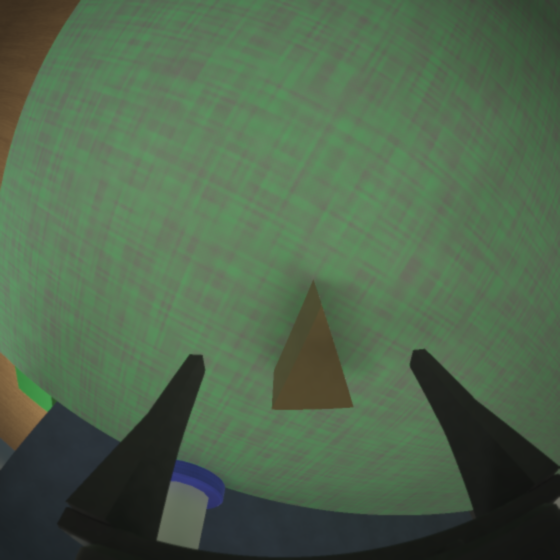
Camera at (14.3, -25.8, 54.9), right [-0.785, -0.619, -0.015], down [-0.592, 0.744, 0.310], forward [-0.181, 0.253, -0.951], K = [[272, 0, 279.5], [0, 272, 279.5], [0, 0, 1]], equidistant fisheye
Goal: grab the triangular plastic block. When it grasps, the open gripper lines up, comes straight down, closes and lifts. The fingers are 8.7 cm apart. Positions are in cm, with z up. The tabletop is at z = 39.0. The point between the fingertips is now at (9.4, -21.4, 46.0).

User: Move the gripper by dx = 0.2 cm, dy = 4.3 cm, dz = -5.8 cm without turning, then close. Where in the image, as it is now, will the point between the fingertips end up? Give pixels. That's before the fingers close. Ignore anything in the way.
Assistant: (256, 352)

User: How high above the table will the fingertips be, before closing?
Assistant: 1.2 cm

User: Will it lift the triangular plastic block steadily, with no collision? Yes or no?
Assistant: No
